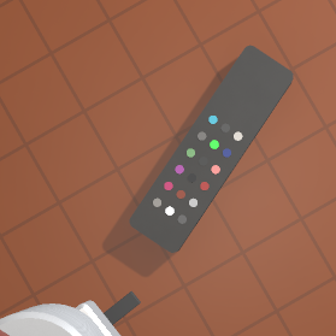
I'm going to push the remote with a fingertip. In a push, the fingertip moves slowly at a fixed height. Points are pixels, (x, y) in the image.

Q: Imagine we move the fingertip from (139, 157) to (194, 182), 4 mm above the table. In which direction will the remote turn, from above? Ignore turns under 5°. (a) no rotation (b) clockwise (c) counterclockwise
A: c
